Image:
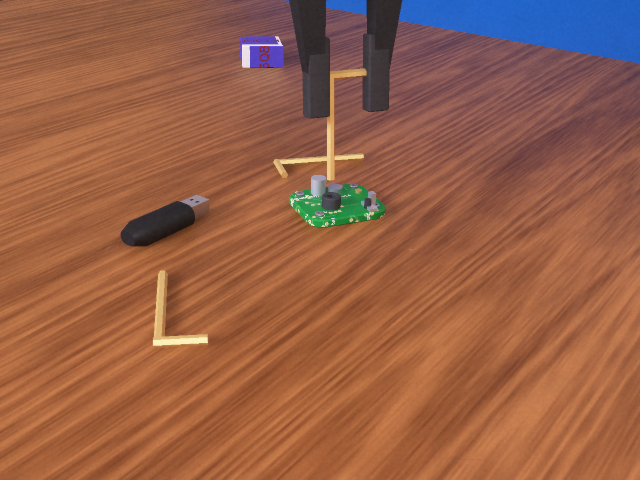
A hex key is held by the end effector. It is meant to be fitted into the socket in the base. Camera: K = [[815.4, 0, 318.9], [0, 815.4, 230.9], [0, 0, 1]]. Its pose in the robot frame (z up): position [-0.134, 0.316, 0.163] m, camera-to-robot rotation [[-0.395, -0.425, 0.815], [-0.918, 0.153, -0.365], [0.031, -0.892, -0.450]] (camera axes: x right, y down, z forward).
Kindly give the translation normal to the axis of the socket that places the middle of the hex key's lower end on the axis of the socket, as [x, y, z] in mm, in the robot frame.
[-0.9, -0.2, 0.0]

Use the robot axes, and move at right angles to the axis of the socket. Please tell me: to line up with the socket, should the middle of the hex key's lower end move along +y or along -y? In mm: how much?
0 mm

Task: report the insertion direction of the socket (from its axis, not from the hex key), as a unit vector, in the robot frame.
[0.00, 0.00, -1.00]

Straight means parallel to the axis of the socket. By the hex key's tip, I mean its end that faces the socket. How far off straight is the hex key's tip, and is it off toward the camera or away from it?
6°, toward the camera

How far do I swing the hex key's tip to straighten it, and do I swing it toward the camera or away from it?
6°, away from the camera

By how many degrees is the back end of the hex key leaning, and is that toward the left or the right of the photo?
2°, toward the left.

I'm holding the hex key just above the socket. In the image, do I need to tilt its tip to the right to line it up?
No

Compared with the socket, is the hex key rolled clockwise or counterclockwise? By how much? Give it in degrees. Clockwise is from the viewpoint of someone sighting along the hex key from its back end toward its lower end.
Hard to tell from this view: somewhere between 28° clockwise and 29° counterclockwise. A closer look or another angle would help.

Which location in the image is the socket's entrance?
[331, 195]

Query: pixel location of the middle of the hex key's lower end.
[330, 179]

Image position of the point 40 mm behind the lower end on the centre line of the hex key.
[330, 92]

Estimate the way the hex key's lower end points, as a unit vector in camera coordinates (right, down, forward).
[0.01, 0.93, 0.36]

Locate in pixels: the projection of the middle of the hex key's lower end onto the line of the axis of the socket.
[332, 180]

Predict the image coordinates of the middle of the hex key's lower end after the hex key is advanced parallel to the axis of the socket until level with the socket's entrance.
[330, 194]
